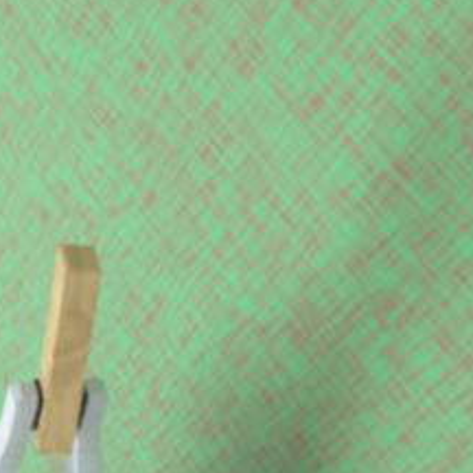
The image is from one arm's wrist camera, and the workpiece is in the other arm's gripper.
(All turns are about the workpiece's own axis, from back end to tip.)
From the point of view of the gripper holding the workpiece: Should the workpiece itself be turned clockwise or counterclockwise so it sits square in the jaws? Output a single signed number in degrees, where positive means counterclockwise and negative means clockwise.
-8
